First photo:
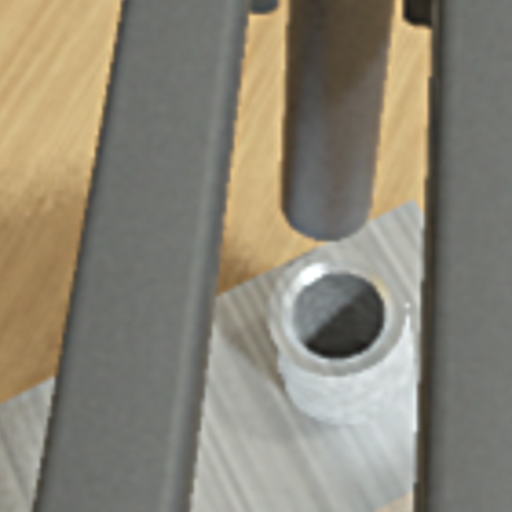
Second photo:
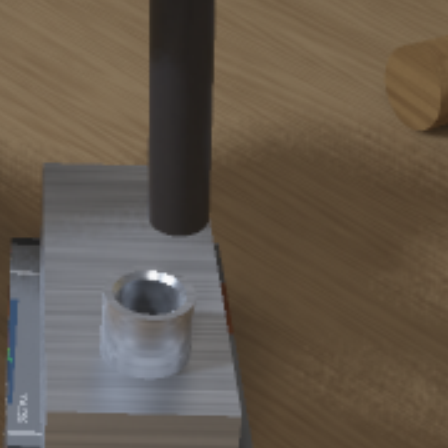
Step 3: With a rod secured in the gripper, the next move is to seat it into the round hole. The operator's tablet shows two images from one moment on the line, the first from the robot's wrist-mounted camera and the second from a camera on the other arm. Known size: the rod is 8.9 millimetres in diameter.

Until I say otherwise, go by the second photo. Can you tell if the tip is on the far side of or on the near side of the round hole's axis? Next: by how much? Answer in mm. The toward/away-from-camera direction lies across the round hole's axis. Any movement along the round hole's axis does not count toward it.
2 mm to the near side

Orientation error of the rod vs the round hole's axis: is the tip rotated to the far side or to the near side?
far side

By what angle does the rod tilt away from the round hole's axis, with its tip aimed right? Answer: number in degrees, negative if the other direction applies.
3

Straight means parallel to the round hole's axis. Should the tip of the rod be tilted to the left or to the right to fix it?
The tip should be tilted to the left.
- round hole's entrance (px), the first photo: (337, 311)
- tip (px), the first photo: (325, 200)
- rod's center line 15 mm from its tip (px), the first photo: (332, 113)
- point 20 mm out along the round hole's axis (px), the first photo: (317, 206)
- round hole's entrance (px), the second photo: (149, 292)
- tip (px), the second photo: (178, 216)
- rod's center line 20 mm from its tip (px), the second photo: (180, 105)
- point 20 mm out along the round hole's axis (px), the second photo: (158, 178)
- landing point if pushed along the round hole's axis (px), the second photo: (171, 300)
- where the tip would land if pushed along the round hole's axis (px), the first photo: (340, 277)
